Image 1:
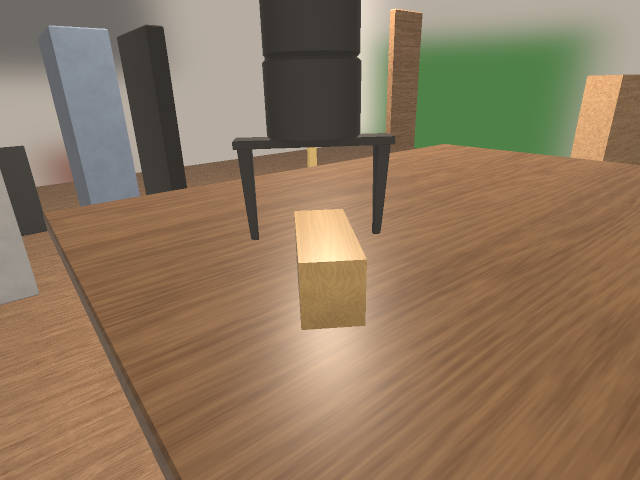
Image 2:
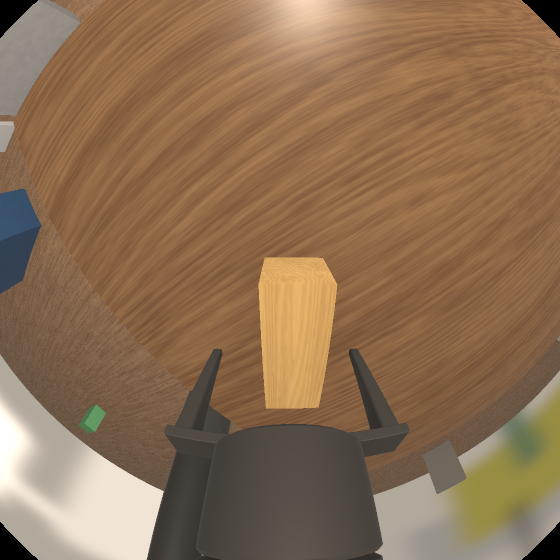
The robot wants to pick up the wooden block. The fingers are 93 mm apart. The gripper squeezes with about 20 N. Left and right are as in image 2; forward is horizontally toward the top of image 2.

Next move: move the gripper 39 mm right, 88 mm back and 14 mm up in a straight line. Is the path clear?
Yes
